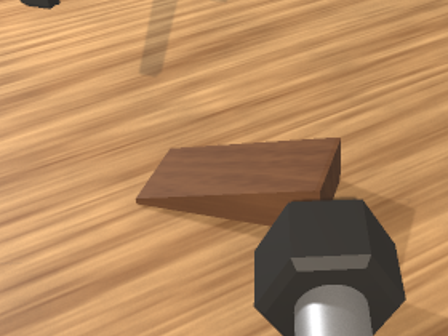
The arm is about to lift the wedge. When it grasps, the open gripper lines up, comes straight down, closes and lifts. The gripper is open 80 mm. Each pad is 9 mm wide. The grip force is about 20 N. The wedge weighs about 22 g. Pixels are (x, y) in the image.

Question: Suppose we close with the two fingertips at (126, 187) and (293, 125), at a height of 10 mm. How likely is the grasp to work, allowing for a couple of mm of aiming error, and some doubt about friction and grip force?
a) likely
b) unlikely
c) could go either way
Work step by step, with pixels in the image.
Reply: Way in: clear.
The fingers overlap it by 2 mm from their tips.
They meet a corner or a slope.
That's too steep for friction to hold.
Answer: b
